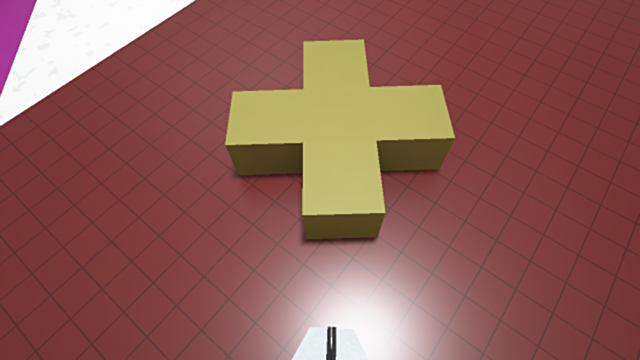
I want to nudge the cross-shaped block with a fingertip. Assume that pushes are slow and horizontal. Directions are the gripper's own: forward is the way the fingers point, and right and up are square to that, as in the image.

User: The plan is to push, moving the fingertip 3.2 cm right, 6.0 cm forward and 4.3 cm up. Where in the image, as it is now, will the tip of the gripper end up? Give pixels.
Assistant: (422, 135)

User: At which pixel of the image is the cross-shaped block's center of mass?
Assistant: (337, 130)

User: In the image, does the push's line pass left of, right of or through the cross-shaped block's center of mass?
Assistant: Right of it

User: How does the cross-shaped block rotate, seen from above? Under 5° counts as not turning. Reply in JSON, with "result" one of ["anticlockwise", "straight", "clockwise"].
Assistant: {"result": "anticlockwise"}
